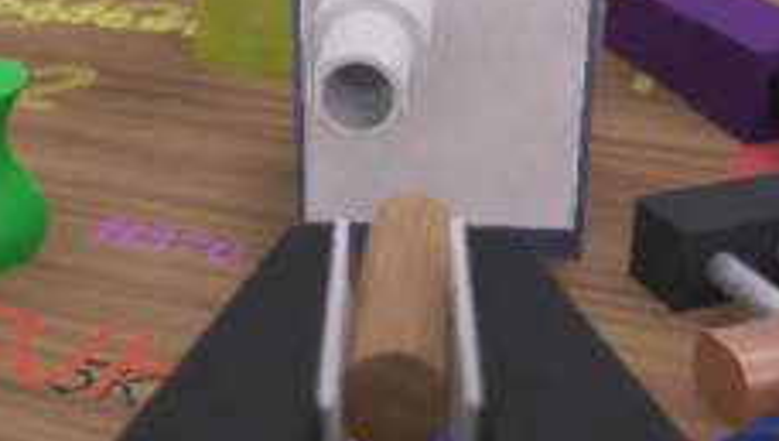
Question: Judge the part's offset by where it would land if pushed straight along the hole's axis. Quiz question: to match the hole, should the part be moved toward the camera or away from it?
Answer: Toward it
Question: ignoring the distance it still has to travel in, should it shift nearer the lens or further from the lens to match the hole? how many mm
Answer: nearer the lens, 2.0 mm
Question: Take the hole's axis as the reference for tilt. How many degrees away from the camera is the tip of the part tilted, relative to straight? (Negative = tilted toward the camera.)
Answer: 9°
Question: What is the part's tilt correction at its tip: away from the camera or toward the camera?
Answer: The tip needs 9° toward the camera.
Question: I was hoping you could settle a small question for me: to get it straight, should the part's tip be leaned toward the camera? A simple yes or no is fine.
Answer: Yes
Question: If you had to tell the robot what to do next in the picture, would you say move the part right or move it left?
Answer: I'd say move it left.
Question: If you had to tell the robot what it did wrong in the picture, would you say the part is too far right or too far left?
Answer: I'd say it's too far right.
